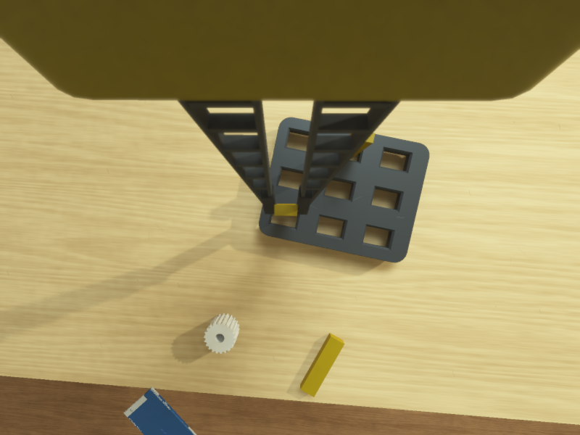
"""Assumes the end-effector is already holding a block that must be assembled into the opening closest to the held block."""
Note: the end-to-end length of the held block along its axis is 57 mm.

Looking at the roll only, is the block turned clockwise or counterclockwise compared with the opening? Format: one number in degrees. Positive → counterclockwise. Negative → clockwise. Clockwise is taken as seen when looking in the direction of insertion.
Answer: 11
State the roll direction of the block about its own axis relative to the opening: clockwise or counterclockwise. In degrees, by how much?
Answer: Counterclockwise, 11 deg
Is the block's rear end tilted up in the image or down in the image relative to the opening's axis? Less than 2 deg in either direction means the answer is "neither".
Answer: neither
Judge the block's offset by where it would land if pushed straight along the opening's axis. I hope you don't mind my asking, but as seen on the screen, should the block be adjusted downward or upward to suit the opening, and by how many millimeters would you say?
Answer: Downward, 8.4 mm
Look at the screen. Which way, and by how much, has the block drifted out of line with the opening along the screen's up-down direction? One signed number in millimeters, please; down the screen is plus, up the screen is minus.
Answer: -8.4 mm
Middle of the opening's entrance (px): (284, 217)
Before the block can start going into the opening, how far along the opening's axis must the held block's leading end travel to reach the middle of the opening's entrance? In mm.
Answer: Unclear when looking along the axis: roughly 0 to 11 mm. A side view would help.
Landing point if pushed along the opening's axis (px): (286, 207)
